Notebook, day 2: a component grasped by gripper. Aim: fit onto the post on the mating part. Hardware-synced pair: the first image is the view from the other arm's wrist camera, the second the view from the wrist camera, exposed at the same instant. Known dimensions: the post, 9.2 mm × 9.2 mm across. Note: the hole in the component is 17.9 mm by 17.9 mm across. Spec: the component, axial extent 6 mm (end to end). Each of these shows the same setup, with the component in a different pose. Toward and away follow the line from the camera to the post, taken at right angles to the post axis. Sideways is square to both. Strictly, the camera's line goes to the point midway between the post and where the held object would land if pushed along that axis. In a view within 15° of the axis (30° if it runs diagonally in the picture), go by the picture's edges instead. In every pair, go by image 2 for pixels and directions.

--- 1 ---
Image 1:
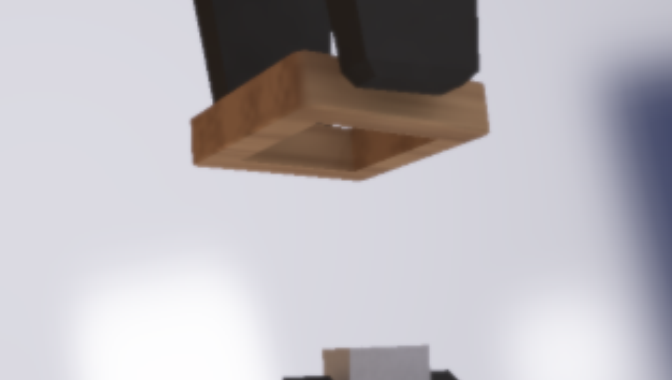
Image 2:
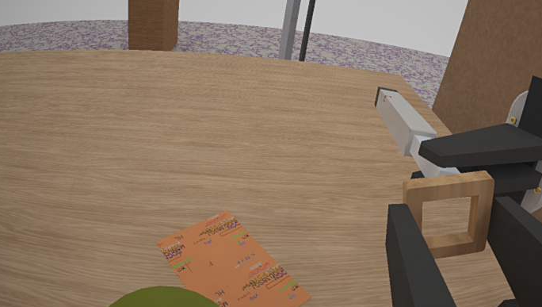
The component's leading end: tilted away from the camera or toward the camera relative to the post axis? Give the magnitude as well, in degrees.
Away, 1.6°
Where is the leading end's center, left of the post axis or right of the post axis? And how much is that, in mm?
Left, 7 mm
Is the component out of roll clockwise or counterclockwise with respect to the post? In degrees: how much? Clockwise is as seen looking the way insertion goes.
Counterclockwise, 16.2°
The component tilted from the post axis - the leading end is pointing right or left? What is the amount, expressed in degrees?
Right, 1.3°
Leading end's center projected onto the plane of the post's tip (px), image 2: (425, 179)

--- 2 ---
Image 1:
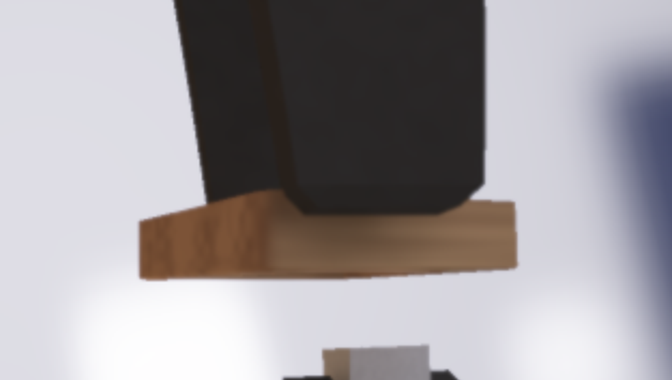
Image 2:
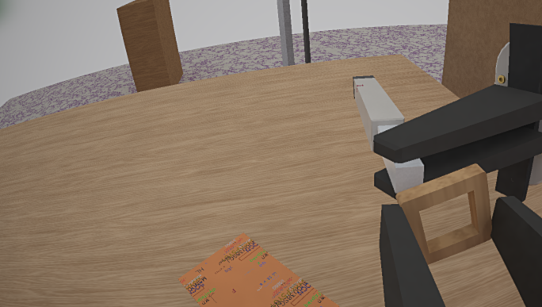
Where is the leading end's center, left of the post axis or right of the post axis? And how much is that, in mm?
Right, 5 mm
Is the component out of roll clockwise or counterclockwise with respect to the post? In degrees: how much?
Counterclockwise, 15.5°
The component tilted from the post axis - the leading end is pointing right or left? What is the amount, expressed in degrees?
Left, 2.7°
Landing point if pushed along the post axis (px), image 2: (438, 201)

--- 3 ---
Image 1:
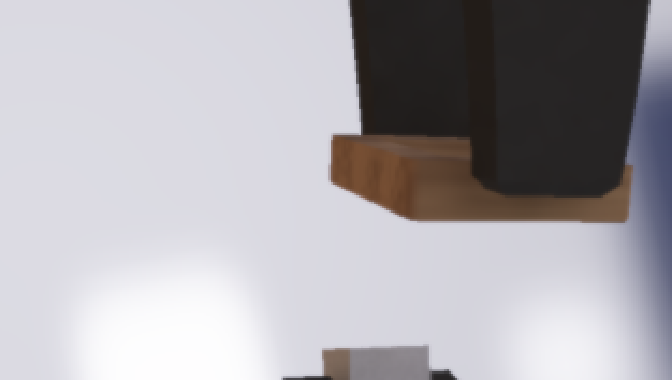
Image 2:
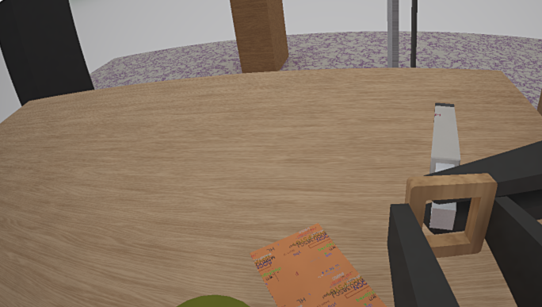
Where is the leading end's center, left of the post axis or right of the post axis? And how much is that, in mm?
Right, 1 mm
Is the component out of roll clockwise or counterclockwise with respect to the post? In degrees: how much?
Clockwise, 0.5°
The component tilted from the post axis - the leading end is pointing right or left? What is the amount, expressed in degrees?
Left, 18.7°
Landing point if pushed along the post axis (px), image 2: (445, 188)

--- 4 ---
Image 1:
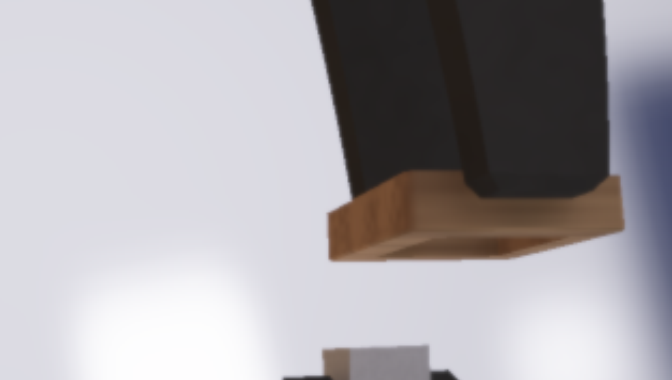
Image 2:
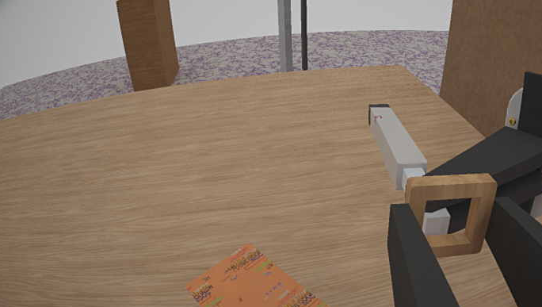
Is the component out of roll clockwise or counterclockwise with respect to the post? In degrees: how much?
0.0°
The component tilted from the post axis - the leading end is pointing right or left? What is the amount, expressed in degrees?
Right, 0.5°
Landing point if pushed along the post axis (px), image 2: (434, 195)
